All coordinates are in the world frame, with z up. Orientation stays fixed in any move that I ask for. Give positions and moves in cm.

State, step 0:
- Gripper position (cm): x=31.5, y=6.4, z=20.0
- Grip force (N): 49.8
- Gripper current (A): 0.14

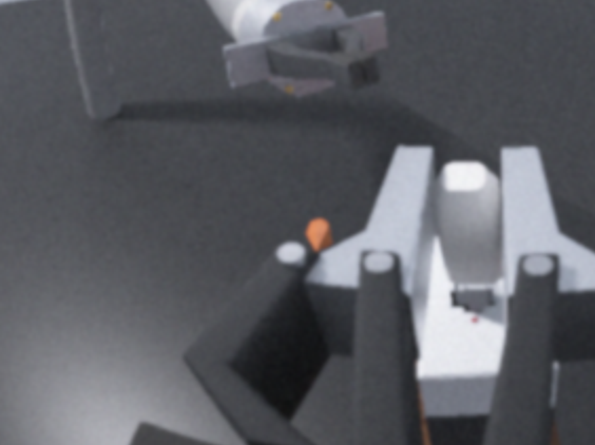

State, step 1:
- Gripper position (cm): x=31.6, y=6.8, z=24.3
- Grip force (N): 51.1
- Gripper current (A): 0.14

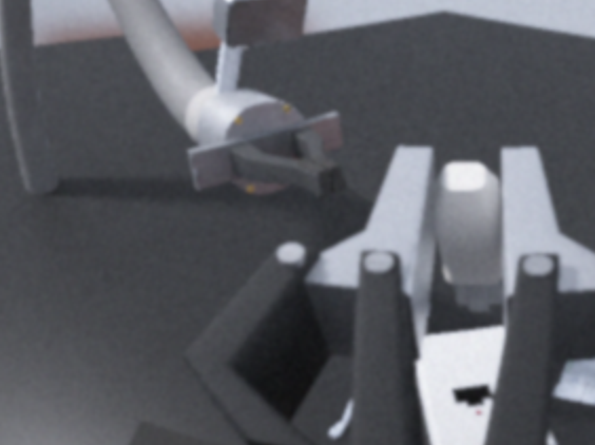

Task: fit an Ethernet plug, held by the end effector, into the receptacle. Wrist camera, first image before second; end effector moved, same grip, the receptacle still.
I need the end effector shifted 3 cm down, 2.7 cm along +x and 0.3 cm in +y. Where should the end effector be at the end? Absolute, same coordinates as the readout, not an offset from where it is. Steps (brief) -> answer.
Now at x=31.6, y=6.8, z=24.3
Move by x=2.7, y=0.3, z=-3.0
x: 31.6 + 2.7 = 34.3
y: 6.8 + 0.3 = 7.1
z: 24.3 - 3.0 = 21.3
Answer: x=34.3, y=7.1, z=21.3
